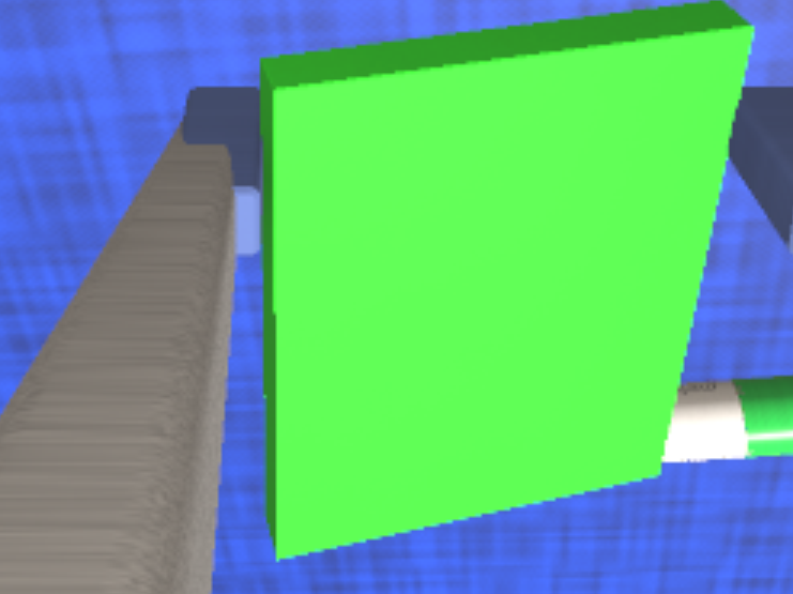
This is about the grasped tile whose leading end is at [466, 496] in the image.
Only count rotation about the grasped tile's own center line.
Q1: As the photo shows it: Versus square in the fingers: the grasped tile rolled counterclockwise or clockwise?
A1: Counterclockwise
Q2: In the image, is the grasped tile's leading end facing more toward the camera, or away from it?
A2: Away
